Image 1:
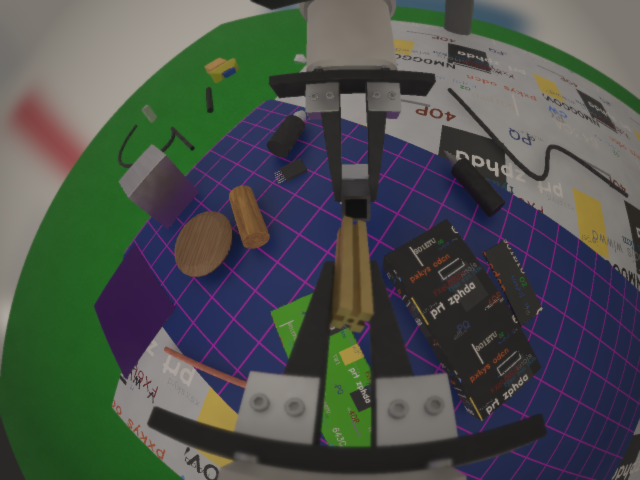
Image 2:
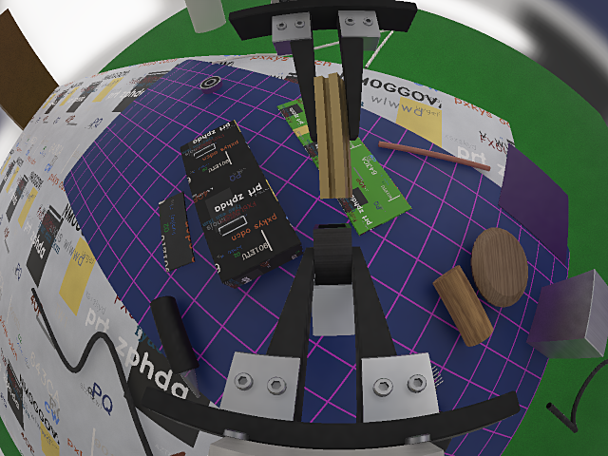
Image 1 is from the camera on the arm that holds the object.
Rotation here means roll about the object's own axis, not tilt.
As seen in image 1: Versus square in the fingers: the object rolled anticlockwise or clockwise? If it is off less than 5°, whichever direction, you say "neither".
clockwise

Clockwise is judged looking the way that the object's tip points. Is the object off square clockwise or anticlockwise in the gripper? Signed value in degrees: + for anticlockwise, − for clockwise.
-20.6

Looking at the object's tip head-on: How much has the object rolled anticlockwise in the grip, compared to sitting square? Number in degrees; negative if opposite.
20.6
